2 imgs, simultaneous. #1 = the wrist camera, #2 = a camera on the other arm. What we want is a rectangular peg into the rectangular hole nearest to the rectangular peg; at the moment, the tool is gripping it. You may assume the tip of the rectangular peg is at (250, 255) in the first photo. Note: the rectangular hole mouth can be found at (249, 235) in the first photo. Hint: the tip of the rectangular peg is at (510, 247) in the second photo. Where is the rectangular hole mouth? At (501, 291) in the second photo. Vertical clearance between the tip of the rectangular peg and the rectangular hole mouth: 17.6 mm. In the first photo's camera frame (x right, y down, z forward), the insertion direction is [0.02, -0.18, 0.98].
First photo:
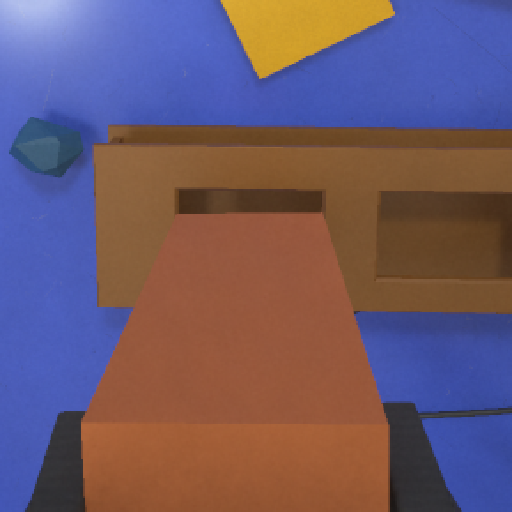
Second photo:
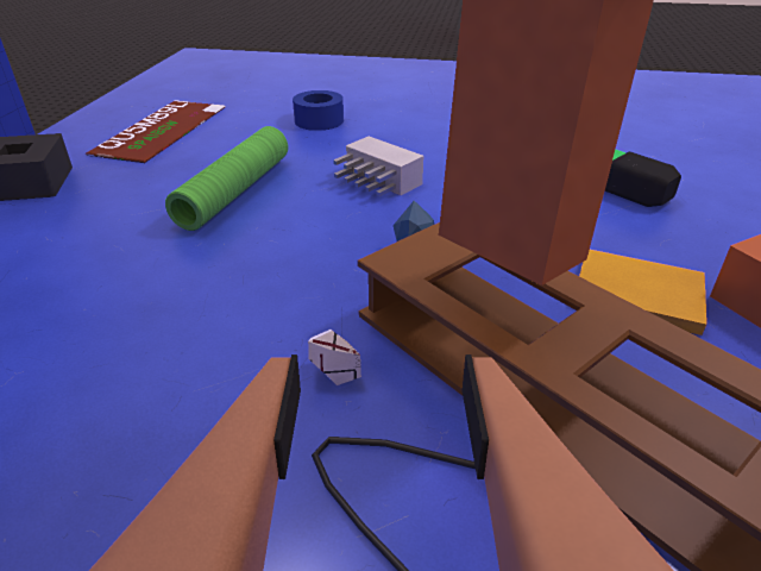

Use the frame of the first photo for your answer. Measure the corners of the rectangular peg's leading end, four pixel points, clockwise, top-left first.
(176, 213), (322, 212), (323, 298), (179, 298)

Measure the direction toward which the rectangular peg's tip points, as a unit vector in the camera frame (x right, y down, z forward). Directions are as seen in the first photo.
[0.05, -0.09, 0.99]

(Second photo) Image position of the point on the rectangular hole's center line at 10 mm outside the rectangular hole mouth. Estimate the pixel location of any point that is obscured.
(505, 267)

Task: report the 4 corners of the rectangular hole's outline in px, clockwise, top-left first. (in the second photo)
(427, 278), (480, 250), (581, 305), (528, 342)

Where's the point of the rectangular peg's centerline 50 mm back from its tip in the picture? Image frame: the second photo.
(538, 89)

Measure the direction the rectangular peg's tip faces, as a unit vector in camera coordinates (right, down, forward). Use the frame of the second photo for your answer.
[-0.04, 0.85, 0.52]

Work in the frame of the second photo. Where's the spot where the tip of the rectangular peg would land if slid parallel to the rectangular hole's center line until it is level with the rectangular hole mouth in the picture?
(504, 290)

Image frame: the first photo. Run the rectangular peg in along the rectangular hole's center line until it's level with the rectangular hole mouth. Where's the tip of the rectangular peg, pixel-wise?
(249, 231)

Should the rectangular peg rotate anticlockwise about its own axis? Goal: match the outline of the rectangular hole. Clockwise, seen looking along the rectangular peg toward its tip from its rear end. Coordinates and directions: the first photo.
no

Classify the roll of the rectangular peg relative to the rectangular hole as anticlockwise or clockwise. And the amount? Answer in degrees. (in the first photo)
anticlockwise, 2 degrees

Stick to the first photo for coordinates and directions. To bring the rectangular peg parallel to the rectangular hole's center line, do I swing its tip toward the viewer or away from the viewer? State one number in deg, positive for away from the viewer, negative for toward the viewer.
-5

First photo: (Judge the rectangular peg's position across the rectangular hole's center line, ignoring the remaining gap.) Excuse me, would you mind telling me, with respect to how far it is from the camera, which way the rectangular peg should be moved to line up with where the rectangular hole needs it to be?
Farther from the camera

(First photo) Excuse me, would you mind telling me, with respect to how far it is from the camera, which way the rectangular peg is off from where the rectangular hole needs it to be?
Too near the camera

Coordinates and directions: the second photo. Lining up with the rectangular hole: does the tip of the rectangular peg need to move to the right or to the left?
left

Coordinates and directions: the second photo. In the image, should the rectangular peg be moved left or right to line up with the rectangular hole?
Left

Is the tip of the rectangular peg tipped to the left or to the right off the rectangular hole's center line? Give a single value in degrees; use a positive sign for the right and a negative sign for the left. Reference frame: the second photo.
-1

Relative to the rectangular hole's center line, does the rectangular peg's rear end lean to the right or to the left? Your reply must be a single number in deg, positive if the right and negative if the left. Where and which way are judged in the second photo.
1
